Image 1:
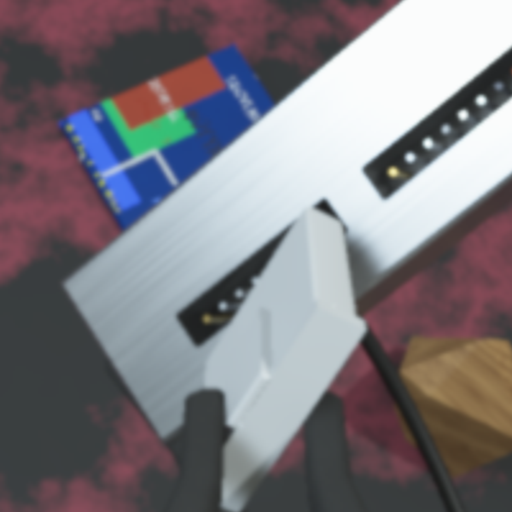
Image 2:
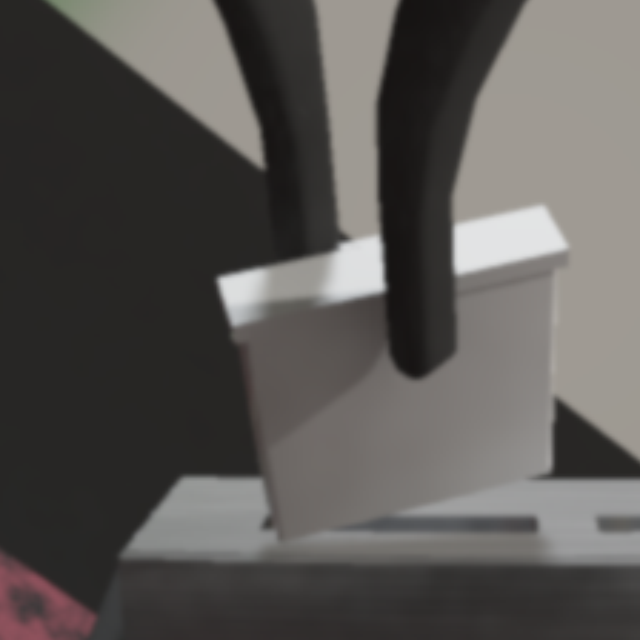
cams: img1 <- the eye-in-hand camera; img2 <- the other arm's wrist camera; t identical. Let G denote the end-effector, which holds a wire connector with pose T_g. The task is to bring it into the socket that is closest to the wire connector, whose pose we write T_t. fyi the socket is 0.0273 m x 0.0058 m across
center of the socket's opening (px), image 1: [259, 274]
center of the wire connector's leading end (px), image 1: [272, 295]
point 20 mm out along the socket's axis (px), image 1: [199, 274]
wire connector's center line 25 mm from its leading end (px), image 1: [275, 398]
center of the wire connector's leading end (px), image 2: [409, 488]
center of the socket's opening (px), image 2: [399, 523]
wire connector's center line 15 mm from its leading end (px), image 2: [401, 379]
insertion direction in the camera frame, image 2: [0.00, 0.99, 0.11]
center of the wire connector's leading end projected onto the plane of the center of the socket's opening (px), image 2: [410, 536]
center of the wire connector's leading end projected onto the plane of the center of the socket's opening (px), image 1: [285, 294]
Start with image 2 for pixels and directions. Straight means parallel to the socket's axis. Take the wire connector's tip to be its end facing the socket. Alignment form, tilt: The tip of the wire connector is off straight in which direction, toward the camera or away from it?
The tip is off straight by 34.1° away from the camera.
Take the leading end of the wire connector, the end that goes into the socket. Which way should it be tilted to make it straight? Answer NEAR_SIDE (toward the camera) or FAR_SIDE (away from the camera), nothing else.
NEAR_SIDE
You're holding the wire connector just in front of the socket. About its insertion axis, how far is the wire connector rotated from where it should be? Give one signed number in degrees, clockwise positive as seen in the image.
-19.2°
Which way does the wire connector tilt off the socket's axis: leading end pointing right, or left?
right
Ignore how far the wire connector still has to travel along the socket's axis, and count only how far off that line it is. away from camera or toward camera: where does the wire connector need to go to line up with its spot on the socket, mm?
away from camera, 4.4 mm
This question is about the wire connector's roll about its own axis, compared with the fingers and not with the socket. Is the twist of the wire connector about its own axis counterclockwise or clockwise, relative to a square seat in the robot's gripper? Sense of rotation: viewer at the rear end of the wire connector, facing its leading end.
clockwise
